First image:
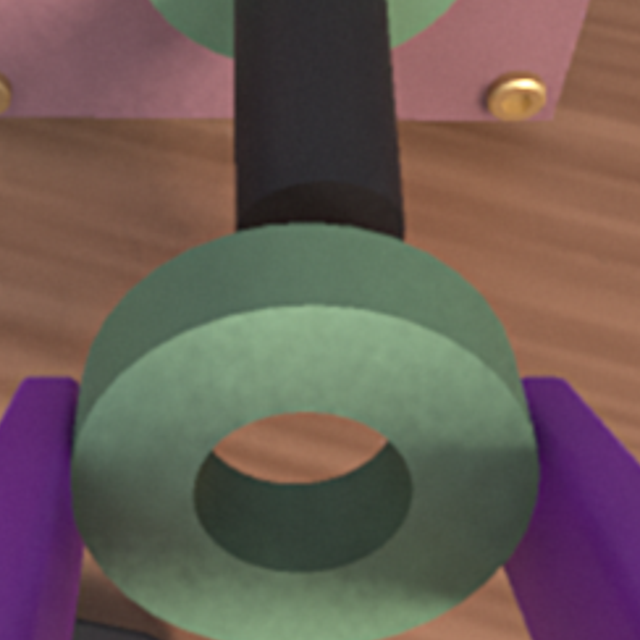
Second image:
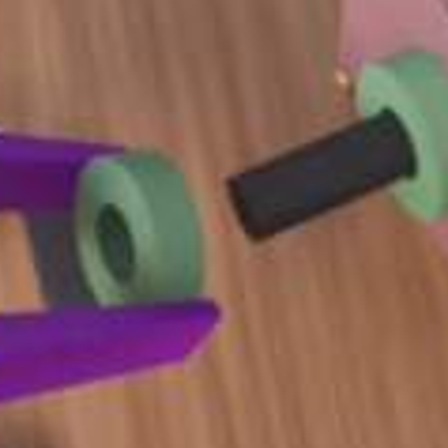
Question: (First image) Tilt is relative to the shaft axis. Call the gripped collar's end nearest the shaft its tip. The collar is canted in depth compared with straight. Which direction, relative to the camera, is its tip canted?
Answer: Away from the camera

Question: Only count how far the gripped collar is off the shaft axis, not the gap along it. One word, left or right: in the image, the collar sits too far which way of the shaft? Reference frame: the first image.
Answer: left

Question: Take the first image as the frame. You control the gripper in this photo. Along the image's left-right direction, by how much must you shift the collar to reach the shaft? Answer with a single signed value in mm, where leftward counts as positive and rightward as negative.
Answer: -2.3 mm
